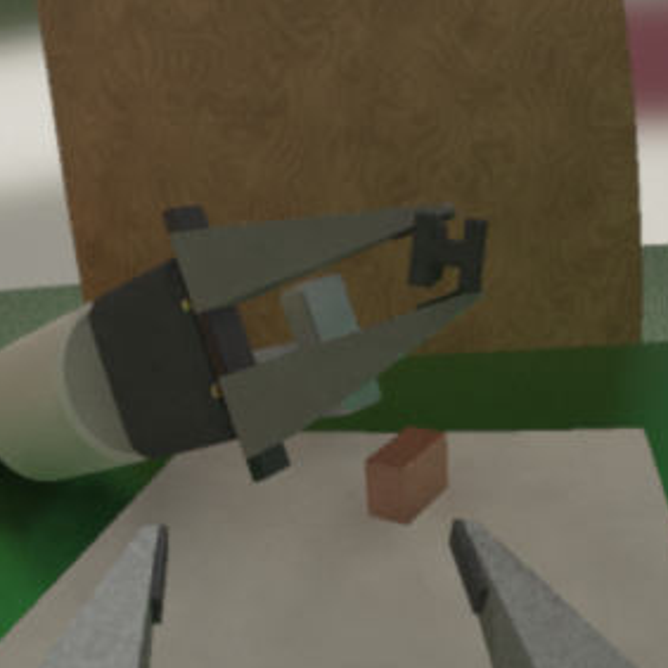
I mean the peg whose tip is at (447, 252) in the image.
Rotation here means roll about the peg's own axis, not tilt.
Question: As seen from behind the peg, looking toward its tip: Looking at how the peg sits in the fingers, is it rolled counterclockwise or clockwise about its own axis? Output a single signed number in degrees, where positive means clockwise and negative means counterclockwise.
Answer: -26.6
